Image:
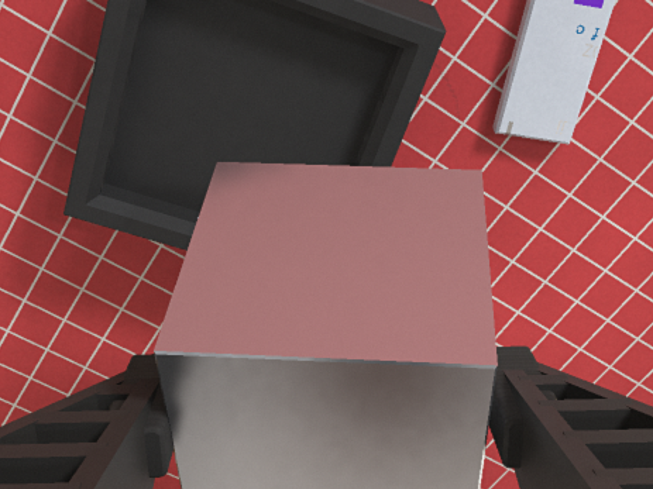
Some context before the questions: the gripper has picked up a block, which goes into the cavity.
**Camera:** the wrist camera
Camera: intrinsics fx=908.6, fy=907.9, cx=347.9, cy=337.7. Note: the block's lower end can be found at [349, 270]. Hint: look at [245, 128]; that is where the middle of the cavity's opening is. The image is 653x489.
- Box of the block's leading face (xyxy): [217, 160, 481, 363]
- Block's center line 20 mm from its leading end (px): [340, 351]
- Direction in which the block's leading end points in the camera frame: [0.07, -0.66, 0.75]
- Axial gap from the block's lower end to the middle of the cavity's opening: 28.1 mm
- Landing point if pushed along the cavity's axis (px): [343, 199]
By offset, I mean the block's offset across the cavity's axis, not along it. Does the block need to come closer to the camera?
Yes.
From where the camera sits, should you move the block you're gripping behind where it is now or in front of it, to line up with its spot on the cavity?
In front
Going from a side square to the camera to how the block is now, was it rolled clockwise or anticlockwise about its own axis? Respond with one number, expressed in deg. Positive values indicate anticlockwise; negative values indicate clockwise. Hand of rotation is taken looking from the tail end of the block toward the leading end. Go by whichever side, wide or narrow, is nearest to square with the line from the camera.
5
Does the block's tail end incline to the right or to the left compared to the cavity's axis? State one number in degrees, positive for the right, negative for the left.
-5
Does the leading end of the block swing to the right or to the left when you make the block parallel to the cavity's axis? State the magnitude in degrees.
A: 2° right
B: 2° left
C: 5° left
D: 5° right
C
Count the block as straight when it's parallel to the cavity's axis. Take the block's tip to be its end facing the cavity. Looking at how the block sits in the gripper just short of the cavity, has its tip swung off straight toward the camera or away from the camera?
Its tip has swung 9° toward the camera.
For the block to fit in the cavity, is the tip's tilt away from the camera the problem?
No
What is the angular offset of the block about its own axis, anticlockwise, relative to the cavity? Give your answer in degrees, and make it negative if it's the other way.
20
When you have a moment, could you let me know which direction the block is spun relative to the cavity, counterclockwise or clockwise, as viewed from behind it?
Counterclockwise
